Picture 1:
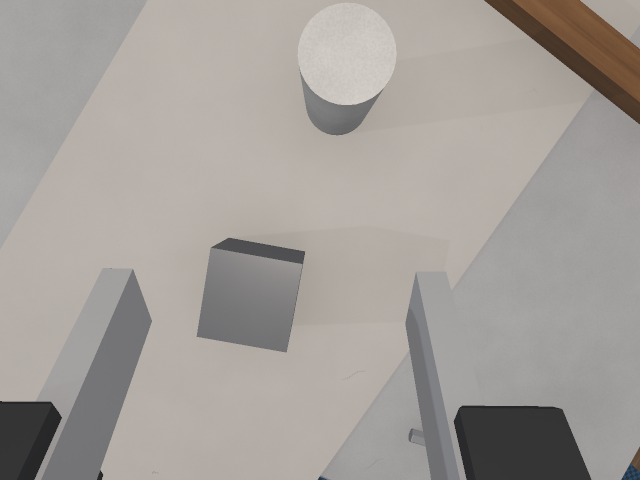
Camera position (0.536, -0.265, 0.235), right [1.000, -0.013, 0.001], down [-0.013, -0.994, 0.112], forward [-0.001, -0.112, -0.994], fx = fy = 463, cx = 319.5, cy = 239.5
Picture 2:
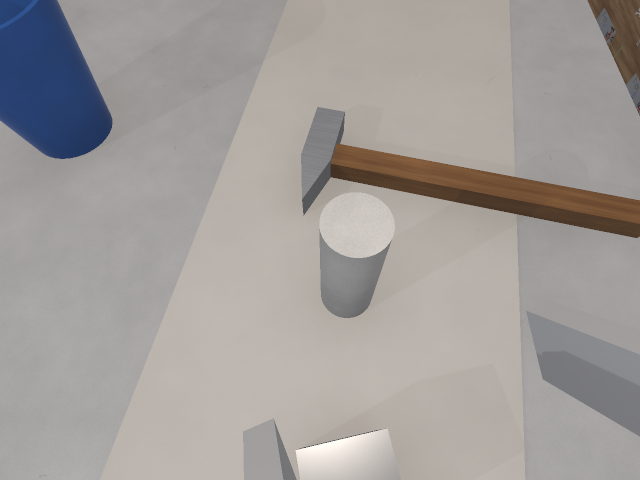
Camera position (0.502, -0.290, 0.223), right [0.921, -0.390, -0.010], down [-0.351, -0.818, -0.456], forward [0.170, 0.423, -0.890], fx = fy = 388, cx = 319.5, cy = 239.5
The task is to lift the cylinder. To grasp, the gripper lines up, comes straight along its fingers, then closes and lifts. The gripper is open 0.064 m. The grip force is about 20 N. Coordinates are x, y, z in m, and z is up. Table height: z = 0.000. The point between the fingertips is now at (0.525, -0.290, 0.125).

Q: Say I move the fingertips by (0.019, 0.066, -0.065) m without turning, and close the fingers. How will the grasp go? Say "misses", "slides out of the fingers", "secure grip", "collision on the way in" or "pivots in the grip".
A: secure grip
